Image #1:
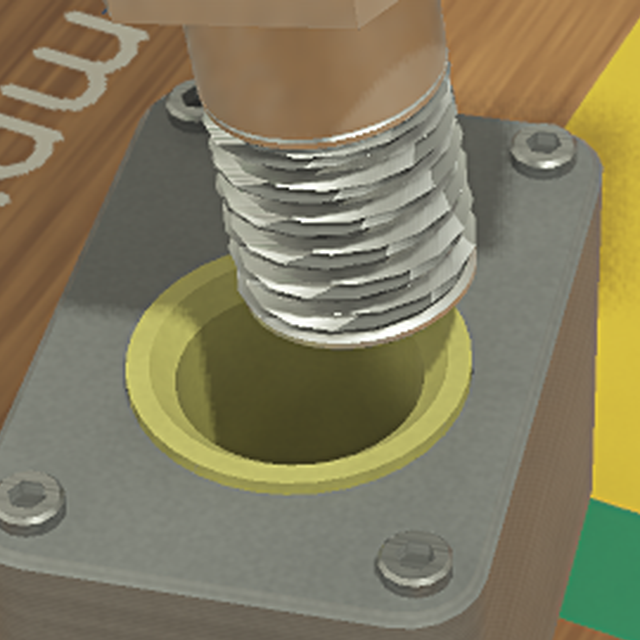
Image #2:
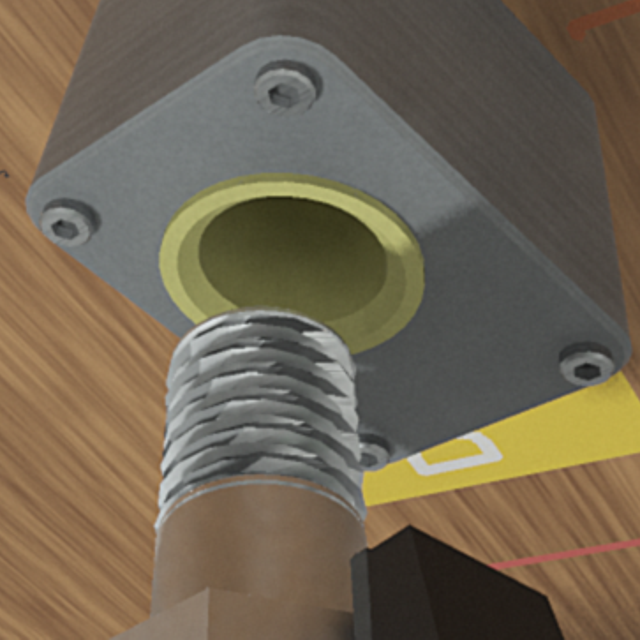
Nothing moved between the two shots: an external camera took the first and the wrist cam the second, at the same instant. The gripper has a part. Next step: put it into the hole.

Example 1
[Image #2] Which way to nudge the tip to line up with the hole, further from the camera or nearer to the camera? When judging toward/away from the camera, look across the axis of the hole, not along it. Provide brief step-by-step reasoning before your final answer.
Image #2: tip at (261, 364), hole at (290, 276)
Image #1: tip at (360, 276), hole at (298, 358)
Let g be the gap along the axis, d the offset away from image #2's camera, and s the offset to the right in image #2
s ≈ -1.8 mm
In image #2 it looks 9.4 mm out along the axis: 0.77 g + 0.64 d + 0.01 s = 9.4
In image #1 it looks 5.5 mm across the axis (right is positive): 0.9 d - 0.43 s = 5.5
Solving: g = 7.9 mm, d = 5.3 mm
=> Nearer
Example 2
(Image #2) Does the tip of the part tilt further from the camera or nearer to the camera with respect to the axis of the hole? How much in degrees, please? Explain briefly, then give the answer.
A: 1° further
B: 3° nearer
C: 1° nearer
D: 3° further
If it were straight, the part would be seen about 54° from end-on
It's seen about 51° from end-on
Its back end leans 54 - 51 = 3° nearer to the camera, so its tip points further from the camera
=> D
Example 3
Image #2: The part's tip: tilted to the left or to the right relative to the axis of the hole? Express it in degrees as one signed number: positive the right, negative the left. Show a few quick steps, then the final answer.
Tip at (261, 364)
20 mm back along its center line: (261, 539)
If it were straight, that would be at (236, 544)
The difference has a component of 24.2 px to the right
At about 10.82 px/mm, that's 24.2 / 10.82 = 2.2 mm
Its back end leans asin(2.2 / 20) = 6° that way, so its tip points to the left
=> -6
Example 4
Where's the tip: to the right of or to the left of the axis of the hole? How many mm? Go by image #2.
Left, 1.8 mm
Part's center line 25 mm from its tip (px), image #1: (312, 15)
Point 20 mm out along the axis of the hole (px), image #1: (284, 171)
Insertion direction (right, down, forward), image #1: [0.02, 0.64, 0.77]
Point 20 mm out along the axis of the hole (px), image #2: (269, 439)
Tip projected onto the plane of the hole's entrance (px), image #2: (270, 305)
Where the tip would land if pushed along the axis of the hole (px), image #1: (364, 348)
